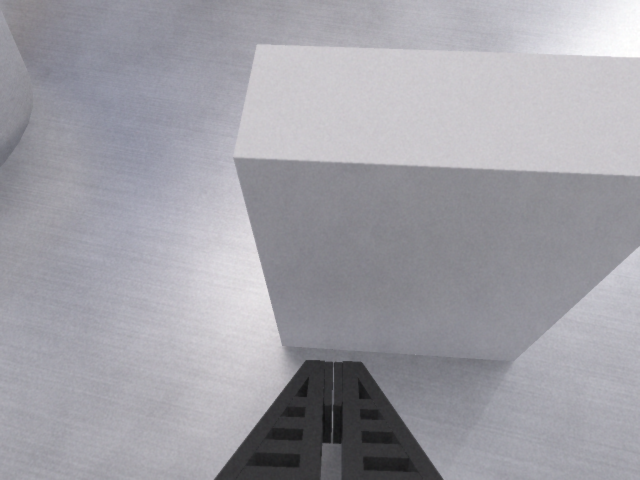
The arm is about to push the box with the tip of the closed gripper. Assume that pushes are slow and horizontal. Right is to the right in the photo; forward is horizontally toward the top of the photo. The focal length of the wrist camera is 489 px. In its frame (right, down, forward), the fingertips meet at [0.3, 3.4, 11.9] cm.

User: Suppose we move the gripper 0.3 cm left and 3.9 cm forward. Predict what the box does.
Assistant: It slides, and turns clockwise by about 35° (seen from above).

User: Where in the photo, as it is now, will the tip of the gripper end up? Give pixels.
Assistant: [319, 240]

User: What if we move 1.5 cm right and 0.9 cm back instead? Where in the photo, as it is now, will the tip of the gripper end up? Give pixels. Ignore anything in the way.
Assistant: [399, 416]

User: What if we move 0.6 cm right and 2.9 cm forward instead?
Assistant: [354, 272]

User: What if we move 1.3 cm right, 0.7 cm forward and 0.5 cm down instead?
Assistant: [382, 357]

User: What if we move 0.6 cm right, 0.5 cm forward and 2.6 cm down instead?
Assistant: [354, 386]

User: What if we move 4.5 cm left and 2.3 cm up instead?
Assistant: [112, 351]
